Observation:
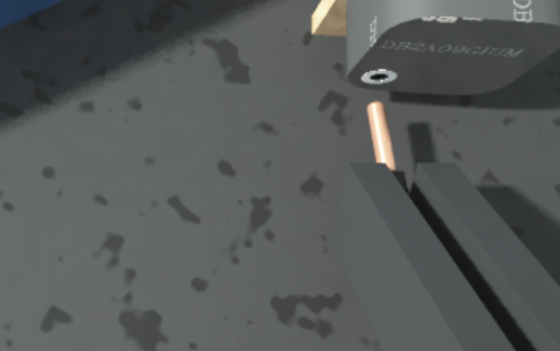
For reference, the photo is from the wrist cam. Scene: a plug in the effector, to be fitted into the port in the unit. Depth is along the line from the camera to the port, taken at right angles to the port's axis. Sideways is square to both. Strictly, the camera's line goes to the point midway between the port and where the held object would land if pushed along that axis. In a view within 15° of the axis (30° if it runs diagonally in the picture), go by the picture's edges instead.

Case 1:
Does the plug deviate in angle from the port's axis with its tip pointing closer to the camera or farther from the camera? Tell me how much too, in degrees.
closer, 3 deg

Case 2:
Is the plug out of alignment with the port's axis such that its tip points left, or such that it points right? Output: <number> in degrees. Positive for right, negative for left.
-8

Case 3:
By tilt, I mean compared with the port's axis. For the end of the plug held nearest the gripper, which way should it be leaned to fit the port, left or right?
left

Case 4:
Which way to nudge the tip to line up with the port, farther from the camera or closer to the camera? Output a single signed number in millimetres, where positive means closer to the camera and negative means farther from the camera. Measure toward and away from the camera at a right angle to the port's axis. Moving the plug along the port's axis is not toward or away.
3

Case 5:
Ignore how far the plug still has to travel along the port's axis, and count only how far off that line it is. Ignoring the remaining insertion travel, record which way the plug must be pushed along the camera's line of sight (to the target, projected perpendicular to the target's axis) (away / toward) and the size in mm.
Toward, 3 mm

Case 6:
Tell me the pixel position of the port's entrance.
(378, 77)

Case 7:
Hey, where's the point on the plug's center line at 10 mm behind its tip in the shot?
(382, 142)

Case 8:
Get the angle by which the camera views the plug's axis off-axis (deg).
72 deg

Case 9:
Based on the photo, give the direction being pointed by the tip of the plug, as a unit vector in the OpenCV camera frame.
[-0.07, -0.96, 0.25]

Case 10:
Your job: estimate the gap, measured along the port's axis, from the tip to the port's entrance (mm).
6 mm

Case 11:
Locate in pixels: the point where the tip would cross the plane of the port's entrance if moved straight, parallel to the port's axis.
(374, 82)
